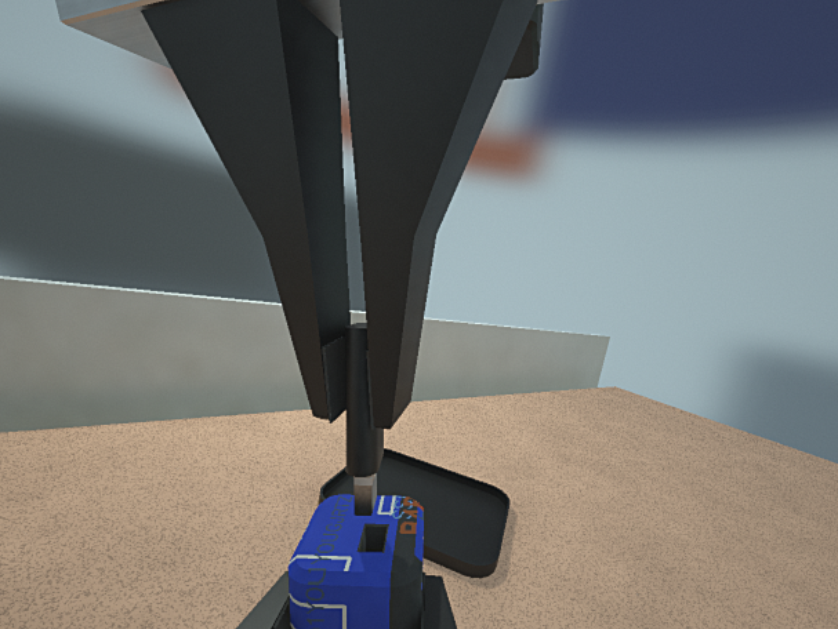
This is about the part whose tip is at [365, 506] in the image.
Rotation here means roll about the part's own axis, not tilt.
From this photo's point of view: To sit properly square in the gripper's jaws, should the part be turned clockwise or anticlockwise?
Clockwise
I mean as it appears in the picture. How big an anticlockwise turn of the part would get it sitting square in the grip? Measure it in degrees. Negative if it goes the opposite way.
-16
